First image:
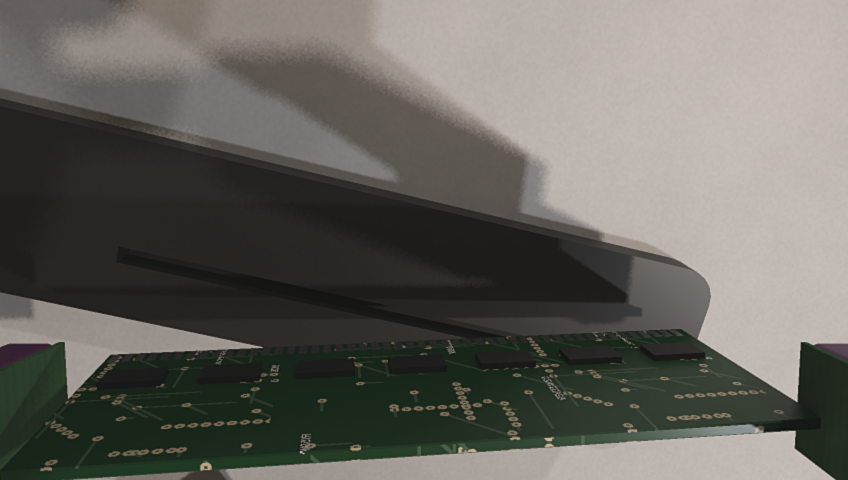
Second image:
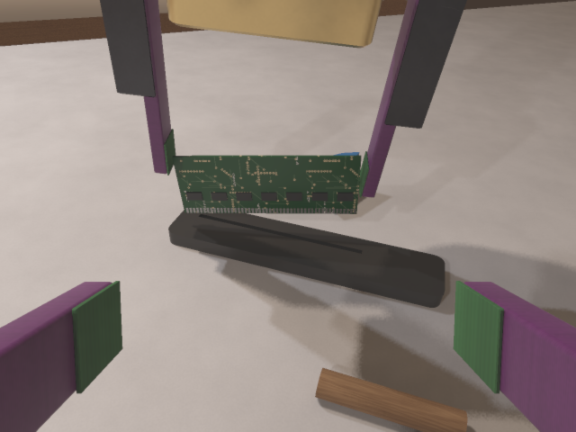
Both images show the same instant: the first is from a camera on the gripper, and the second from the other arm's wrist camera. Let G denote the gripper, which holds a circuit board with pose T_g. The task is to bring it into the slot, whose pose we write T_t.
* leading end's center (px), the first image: (411, 344)
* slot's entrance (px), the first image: (384, 312)
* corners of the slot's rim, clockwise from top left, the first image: (125, 247), (626, 357), (621, 371), (122, 263)
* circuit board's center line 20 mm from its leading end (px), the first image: (425, 390)
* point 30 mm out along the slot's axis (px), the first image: (380, 379)
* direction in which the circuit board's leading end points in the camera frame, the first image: [-0.13, -0.18, 0.97]
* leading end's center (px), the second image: (269, 212)
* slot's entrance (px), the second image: (277, 232)
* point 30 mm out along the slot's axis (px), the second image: (279, 189)
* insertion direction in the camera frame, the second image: [-0.05, 0.81, 0.58]
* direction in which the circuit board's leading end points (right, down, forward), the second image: [0.03, 0.79, 0.62]
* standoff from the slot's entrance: 13 mm
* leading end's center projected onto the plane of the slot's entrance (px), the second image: (269, 230)
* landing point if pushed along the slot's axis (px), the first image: (409, 319)
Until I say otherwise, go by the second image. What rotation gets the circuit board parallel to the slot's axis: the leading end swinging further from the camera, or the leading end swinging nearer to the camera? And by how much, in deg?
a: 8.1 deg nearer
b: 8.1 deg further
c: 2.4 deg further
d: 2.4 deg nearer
d
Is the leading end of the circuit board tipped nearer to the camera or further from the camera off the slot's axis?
further
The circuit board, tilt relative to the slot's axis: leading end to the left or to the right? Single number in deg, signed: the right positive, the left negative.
4.7
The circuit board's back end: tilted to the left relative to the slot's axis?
yes
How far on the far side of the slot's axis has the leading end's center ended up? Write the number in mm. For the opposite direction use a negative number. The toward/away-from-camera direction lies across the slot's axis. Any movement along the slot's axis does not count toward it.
2
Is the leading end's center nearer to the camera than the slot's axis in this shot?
no
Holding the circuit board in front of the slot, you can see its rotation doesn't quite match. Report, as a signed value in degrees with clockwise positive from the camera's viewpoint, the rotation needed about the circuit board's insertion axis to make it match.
+13.9 degrees
